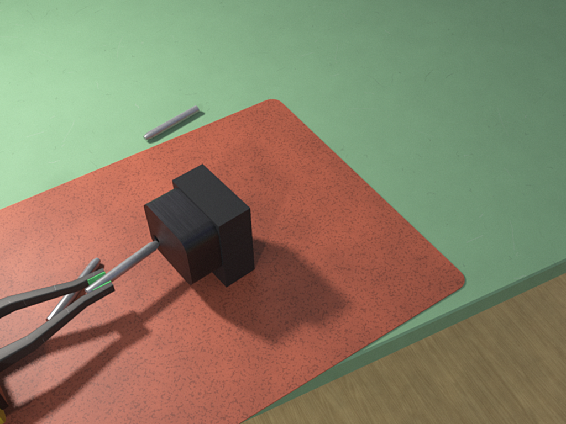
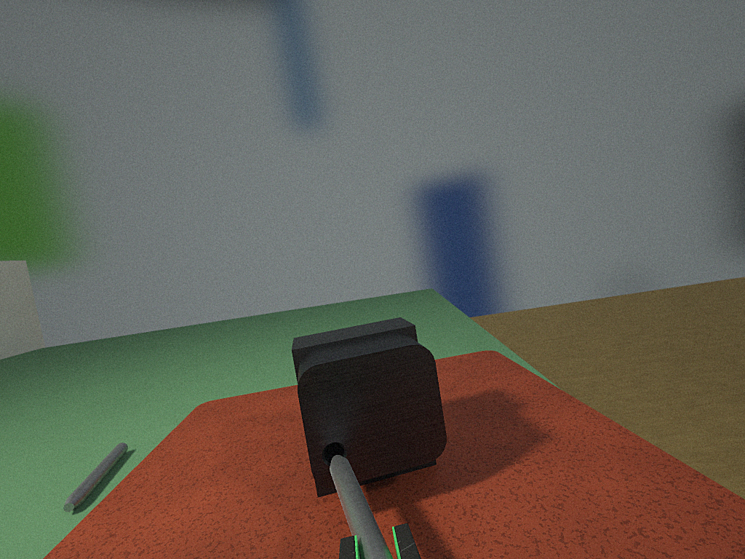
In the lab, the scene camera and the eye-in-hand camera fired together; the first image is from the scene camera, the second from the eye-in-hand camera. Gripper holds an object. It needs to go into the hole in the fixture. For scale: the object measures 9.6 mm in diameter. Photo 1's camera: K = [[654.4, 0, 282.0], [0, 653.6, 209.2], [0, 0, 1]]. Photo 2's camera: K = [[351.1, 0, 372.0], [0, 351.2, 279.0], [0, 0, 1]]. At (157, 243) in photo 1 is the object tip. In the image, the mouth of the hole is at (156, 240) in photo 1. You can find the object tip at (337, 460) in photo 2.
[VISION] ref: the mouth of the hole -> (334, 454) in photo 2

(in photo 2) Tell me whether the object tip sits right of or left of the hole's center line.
Right
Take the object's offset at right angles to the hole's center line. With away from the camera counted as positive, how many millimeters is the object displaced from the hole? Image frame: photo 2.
3.2 mm
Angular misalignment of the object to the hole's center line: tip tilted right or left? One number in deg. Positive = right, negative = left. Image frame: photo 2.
-7
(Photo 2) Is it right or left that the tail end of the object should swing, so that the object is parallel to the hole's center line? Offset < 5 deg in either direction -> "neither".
Left
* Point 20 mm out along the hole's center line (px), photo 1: (138, 250)
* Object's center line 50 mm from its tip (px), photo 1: (113, 274)
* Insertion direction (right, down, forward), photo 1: [0.77, -0.47, 0.42]
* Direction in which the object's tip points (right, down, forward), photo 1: [0.69, -0.54, 0.48]
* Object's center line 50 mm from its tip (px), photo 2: (366, 533)
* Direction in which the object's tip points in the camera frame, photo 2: [-0.30, -0.02, 0.95]
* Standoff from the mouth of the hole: 0.5 mm
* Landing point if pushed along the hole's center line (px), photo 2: (337, 460)
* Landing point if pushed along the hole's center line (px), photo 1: (157, 242)
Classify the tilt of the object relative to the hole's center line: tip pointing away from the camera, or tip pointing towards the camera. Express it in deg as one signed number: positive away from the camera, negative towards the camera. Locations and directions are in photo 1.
4
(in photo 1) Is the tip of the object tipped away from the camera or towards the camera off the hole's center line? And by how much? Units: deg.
Away, 4 deg
